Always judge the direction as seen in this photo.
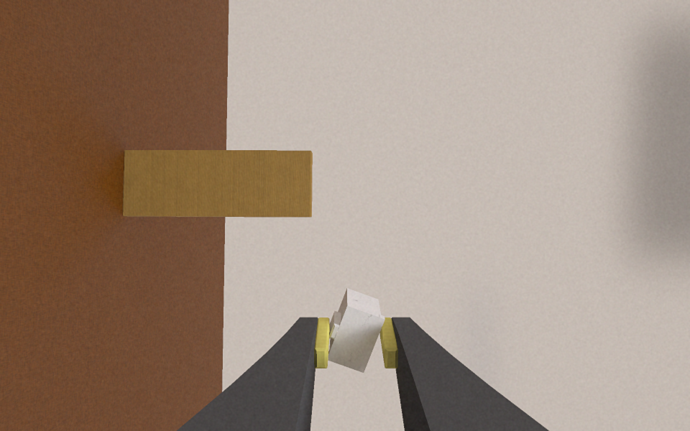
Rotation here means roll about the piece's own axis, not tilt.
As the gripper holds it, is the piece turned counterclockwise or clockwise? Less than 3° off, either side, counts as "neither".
Clockwise
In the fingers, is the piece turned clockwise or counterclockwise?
Clockwise
